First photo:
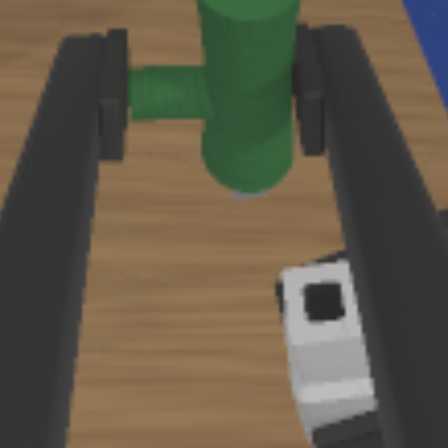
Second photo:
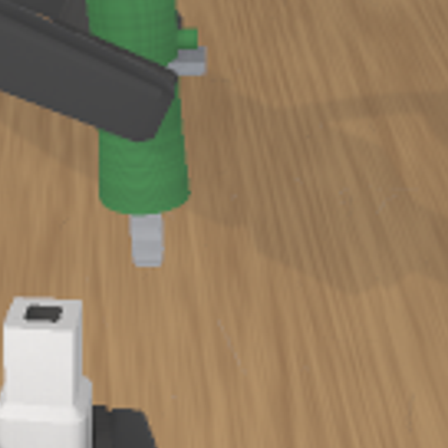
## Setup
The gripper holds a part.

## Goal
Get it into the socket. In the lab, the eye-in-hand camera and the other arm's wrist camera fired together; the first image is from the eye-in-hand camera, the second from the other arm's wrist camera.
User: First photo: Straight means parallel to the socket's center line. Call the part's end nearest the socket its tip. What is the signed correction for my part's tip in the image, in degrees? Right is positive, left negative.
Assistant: 8°
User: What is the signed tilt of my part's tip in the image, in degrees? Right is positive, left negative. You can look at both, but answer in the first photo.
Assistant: -8°
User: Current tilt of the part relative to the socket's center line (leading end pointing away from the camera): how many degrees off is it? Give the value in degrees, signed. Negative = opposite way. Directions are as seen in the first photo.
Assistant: +6
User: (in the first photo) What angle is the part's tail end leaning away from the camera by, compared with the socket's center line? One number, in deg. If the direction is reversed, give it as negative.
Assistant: -6
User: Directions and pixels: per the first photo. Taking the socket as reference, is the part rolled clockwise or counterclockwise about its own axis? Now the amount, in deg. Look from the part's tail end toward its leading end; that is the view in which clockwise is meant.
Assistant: Unclear from this view: somewhere between 16° clockwise and 14° counterclockwise. A closer look or another angle would help.
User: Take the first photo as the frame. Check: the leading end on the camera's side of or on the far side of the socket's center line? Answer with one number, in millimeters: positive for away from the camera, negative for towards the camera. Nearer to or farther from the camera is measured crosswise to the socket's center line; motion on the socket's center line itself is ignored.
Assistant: +14.9
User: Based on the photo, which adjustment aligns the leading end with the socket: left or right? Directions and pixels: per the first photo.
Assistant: Right
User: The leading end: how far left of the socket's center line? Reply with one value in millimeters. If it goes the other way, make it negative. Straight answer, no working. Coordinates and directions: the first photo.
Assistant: +5.6
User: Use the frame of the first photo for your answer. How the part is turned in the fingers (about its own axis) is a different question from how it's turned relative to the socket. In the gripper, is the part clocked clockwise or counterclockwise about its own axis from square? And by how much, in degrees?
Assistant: Hard to tell from this view: probably between 5° clockwise and 25° counterclockwise. I'd look again from closer, or from another side.
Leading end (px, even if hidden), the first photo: [247, 186]
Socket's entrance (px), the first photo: [323, 301]
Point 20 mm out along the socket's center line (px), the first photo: [303, 218]
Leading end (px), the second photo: [148, 260]
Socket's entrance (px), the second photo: [43, 313]
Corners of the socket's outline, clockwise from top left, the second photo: [29, 305], [62, 307], [58, 321], [23, 320]
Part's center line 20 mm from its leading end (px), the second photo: [140, 129]
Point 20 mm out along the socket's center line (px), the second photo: [41, 173]
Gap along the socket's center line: 5.4 mm
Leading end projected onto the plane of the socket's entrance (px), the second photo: [147, 295]
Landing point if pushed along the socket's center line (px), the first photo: [254, 208]
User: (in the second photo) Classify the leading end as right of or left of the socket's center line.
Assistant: Right
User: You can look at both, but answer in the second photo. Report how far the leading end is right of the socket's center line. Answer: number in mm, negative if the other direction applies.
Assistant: +14.6
